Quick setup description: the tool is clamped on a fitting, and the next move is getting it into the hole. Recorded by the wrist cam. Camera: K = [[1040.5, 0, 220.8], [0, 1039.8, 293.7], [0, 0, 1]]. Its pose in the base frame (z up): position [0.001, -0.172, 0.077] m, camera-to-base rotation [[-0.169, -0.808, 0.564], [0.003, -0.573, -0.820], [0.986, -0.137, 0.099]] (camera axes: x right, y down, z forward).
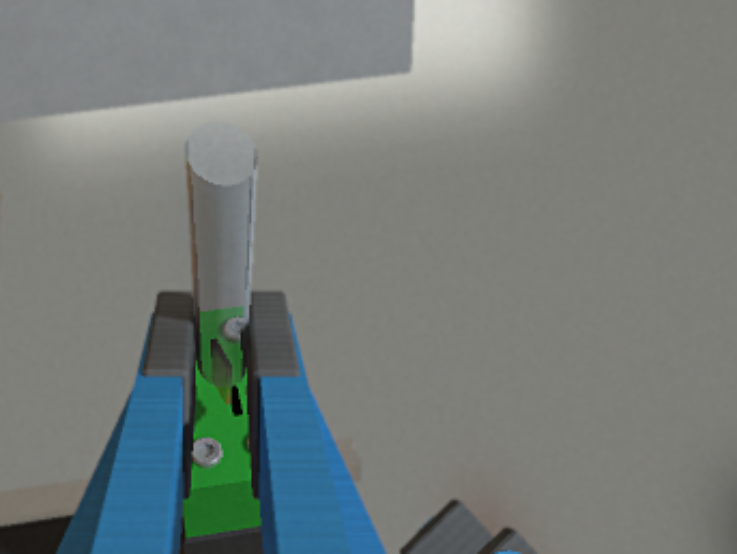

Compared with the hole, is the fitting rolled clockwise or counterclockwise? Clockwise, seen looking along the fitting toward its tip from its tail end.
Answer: counterclockwise
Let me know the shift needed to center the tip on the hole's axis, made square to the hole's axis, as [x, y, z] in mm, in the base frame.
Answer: [2.4, -0.2, 2.6]
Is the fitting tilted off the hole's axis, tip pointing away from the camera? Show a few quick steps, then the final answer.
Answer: If it were straight, the fitting would be seen about 34° from end-on
It's seen about 23° from end-on
Its tail end leans 34 - 23 = 11° towards the camera, so its tip points away from the camera
So: yes
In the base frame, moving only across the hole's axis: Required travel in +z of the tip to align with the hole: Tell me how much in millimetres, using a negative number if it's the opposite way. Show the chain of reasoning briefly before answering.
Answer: Move right ≈ 2.2 mm, along [-0.17, 0.01, 0.99]
Move away from the camera ≈ 2.8 mm, along [0.98, -0.07, 0.17]
z: 2.2 × 0.99 + 2.8 × 0.17 = 2.7 mm
So: +2.7
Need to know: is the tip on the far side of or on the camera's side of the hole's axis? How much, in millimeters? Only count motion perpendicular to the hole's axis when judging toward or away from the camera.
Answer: 2.8 mm to the camera's side
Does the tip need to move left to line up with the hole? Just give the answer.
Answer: no
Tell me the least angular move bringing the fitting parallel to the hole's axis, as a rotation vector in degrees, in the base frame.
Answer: [1, 0, -10]
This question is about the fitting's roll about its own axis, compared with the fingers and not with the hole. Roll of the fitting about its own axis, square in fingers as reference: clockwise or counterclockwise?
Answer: counterclockwise
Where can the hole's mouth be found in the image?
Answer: [235, 400]
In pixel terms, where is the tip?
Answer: [221, 391]
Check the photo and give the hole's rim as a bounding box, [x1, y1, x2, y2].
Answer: [227, 385, 243, 416]
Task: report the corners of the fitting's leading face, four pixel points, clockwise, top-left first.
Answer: [211, 379], [216, 376], [231, 403], [226, 406]
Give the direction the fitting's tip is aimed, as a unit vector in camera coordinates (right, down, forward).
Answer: [0.00, 0.48, 0.88]
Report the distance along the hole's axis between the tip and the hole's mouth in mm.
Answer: 7.0 mm
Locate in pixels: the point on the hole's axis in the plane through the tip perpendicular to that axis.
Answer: [235, 376]
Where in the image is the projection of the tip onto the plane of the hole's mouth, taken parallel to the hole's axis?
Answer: [221, 415]
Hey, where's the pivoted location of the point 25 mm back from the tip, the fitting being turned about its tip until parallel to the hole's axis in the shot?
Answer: [219, 288]
